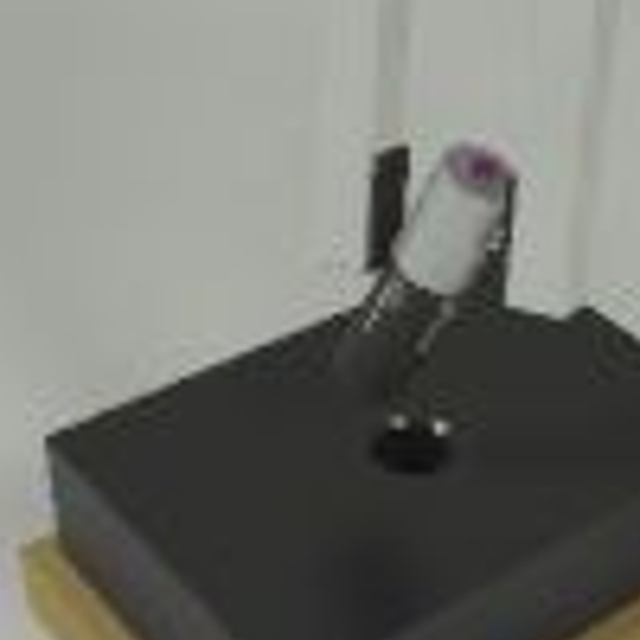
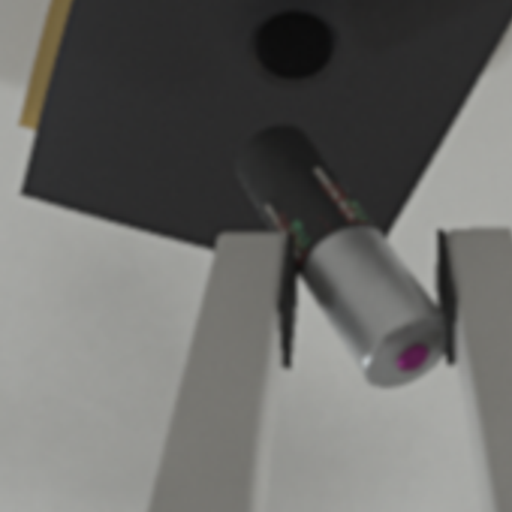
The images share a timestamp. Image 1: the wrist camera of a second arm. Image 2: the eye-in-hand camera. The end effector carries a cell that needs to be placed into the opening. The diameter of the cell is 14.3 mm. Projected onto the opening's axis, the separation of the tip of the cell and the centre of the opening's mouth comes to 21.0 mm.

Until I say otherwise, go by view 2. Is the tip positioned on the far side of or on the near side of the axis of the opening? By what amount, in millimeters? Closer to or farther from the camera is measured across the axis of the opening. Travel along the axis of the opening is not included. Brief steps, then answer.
View 2: tip at (273, 157), opening at (294, 49)
View 1: tip at (370, 373), opening at (412, 444)
Let g be the gap along the axis, d the offset away from view 2's camera, and s the offset to the right in view 2
s ≈ -4.5 mm
In view 2 it looks 18.8 mm out along the axis: 0.52 g + 0.86 d + 0.02 s = 18.8
In view 1 it looks 12.2 mm out along the axis: 0.77 g - 0.57 d - 0.28 s = 12.2
Solving: g = 21.0 mm, d = 9.2 mm
=> 9.2 mm to the far side
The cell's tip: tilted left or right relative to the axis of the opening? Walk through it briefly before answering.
Tip at (273, 157)
50 mm back along its center line: (410, 354)
If it were straight, that would be at (277, 381)
The difference has a component of 135.2 px right
At about 7.32 px/mm, that's 135.2 / 7.32 = 18.5 mm
Its back end leans asin(18.5 / 50) = 22° that way, so its tip points left
=> Left
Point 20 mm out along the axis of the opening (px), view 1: (417, 359)
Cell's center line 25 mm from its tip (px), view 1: (423, 279)
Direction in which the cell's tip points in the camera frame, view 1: [-0.34, 0.63, 0.70]
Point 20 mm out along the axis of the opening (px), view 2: (297, 109)
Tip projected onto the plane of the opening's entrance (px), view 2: (272, 91)
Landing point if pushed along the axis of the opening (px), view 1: (367, 463)
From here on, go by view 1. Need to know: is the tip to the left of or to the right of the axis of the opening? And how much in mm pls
8.3 mm left
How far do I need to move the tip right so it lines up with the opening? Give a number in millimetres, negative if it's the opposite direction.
+8.3
